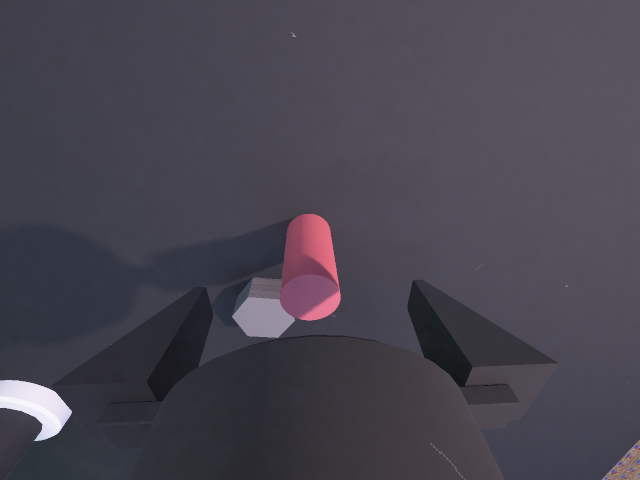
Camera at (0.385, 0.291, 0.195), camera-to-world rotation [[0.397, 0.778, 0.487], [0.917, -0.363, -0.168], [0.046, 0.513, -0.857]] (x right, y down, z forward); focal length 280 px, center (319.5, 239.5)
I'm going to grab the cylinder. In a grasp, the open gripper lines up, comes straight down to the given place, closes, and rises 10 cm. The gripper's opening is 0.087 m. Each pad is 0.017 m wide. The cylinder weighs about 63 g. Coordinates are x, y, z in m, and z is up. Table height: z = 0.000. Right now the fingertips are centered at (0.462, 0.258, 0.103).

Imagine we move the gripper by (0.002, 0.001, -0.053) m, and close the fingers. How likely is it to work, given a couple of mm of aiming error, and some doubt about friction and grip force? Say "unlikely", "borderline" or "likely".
unlikely

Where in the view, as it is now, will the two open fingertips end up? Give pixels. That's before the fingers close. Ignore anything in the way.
(239, 240) and (385, 236)

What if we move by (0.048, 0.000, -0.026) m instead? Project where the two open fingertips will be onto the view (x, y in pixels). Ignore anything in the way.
(270, 324) and (415, 319)

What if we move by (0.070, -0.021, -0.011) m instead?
(254, 378) and (398, 371)
